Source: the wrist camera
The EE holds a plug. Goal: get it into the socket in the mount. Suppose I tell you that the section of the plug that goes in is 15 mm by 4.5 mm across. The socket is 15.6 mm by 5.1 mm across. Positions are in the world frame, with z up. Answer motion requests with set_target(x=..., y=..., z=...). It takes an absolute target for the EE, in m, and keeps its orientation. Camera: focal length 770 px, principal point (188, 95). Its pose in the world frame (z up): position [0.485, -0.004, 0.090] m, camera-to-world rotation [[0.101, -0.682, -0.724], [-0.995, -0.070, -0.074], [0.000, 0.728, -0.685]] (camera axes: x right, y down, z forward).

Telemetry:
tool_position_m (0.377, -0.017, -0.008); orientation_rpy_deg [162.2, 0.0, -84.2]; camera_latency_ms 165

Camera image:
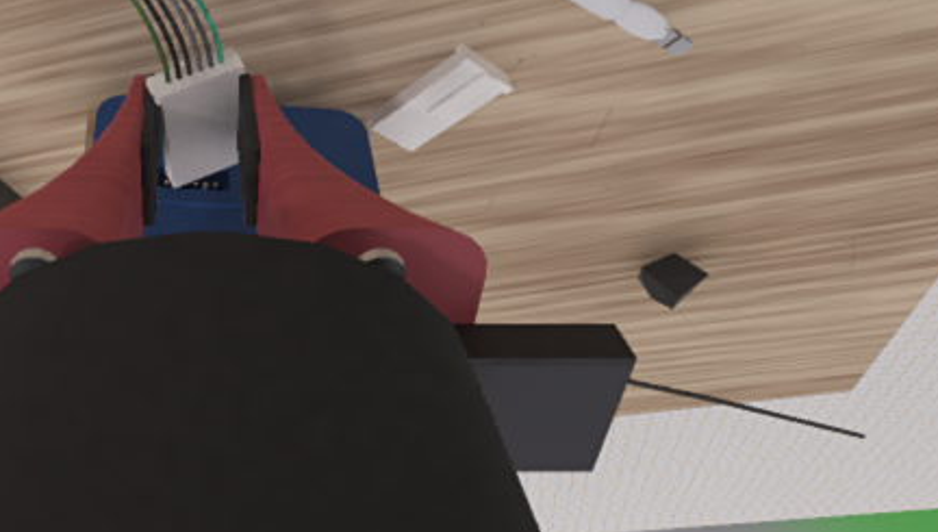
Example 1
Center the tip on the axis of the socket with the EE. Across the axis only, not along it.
set_target(x=0.377, y=-0.015, z=-0.007)
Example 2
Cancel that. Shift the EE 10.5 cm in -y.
set_target(x=0.377, y=-0.122, z=-0.008)
